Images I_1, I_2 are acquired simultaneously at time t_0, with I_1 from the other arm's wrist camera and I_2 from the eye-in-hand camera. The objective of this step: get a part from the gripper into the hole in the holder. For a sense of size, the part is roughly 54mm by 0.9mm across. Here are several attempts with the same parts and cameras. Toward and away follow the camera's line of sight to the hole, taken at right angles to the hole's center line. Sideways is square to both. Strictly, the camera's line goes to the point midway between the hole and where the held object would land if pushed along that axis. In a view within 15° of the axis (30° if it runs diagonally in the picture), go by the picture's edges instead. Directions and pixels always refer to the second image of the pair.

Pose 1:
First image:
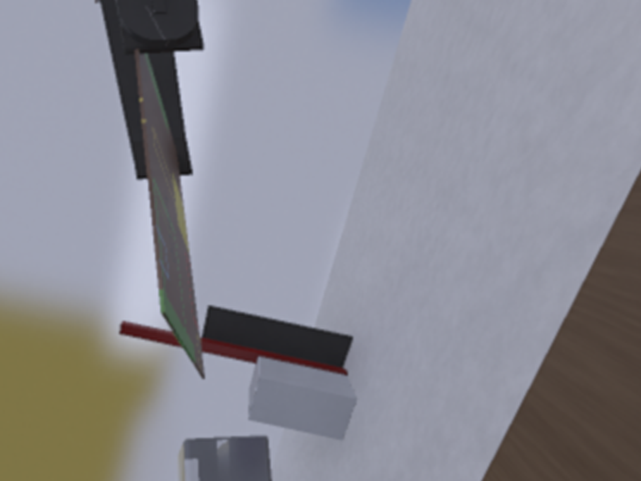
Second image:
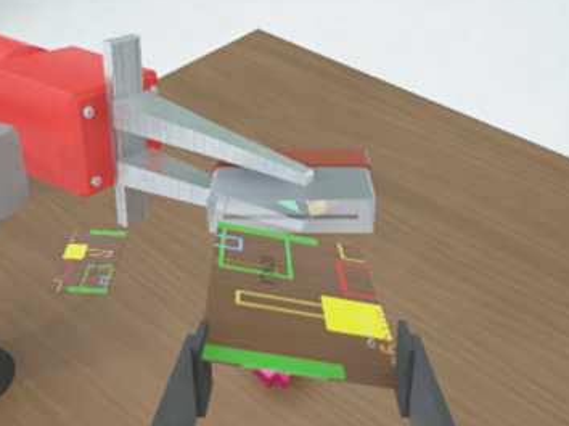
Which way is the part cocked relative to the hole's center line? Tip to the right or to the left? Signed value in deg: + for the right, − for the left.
-3.6
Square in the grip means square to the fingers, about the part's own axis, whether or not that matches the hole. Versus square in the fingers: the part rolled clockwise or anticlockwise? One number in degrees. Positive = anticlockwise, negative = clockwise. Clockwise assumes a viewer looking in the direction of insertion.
-13.1
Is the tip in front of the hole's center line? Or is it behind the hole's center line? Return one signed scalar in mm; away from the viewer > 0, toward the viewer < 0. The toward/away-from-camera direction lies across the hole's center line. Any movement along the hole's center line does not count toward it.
-4.3
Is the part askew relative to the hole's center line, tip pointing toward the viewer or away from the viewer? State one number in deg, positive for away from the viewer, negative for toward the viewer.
3.6
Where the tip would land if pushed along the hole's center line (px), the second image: (291, 207)
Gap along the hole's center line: 25.0 mm

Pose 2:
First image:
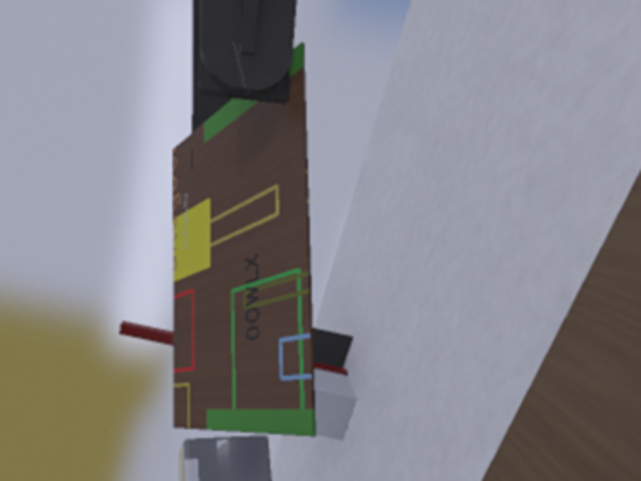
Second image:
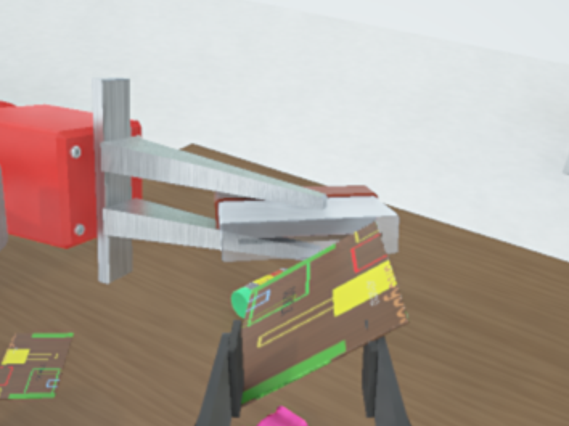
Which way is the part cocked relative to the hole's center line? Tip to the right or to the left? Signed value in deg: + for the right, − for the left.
9.1
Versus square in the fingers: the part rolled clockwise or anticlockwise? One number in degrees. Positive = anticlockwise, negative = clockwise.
30.8
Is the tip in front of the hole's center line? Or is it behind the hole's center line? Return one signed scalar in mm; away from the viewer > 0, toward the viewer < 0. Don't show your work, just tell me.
4.9
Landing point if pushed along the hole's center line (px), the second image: (310, 253)
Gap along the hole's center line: 4.4 mm

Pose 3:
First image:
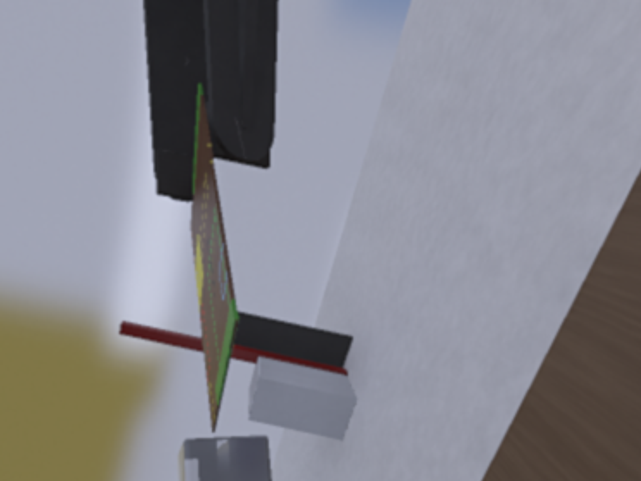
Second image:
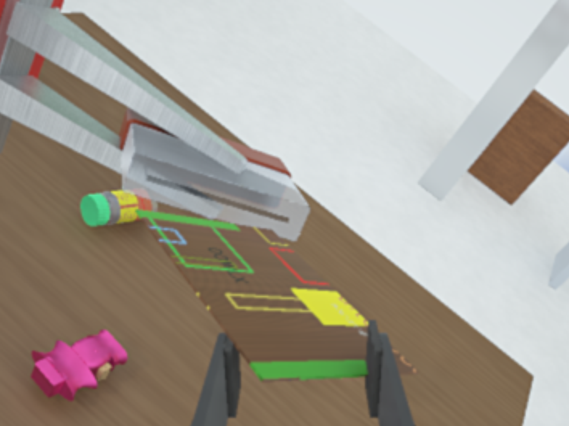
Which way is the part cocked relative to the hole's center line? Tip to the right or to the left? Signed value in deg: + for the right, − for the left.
-14.3
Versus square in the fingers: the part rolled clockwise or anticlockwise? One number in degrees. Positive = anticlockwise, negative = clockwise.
-26.1
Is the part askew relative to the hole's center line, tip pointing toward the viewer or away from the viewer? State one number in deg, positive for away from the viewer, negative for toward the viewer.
-10.1
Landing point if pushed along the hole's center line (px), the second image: (203, 204)
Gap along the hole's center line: 14.5 mm
